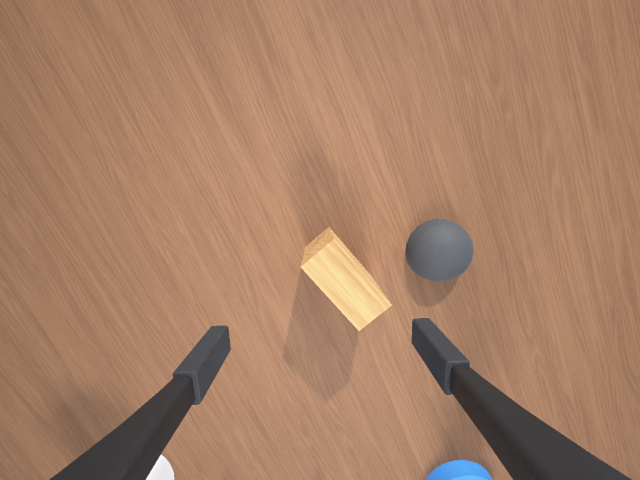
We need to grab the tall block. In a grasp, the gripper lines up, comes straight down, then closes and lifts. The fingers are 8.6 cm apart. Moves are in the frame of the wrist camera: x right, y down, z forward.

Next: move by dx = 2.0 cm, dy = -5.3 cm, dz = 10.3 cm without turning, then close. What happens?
It slips out as the fingers close.

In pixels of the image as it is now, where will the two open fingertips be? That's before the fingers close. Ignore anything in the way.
[294, 232] and [389, 229]

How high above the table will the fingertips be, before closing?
3.2 cm
